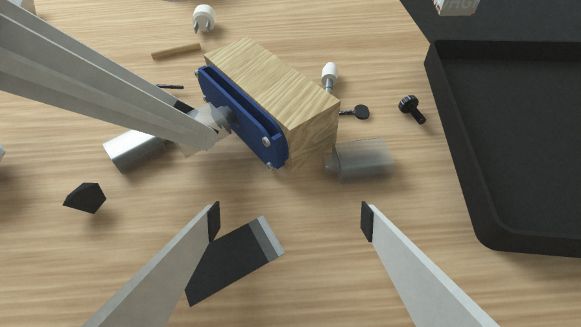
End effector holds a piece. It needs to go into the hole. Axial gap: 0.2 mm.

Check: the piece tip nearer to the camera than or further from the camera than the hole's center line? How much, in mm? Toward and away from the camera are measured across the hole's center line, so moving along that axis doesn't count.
Unclear from this view: somewhere between 10 mm nearer and 1 mm further. A closer look or another angle would help.
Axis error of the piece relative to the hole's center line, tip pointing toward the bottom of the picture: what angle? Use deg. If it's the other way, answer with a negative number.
0
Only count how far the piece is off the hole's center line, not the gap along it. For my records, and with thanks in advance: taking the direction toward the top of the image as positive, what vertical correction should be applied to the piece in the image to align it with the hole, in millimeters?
-4 mm
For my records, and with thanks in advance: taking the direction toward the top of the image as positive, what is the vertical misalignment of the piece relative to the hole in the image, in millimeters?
+4 mm
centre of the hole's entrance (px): (233, 118)
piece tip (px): (231, 112)
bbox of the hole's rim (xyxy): [226, 108, 239, 128]
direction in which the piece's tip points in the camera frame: [0.79, -0.50, 0.35]
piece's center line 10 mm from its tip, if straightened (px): (218, 119)
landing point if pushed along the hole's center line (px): (231, 112)
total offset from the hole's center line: 5 mm
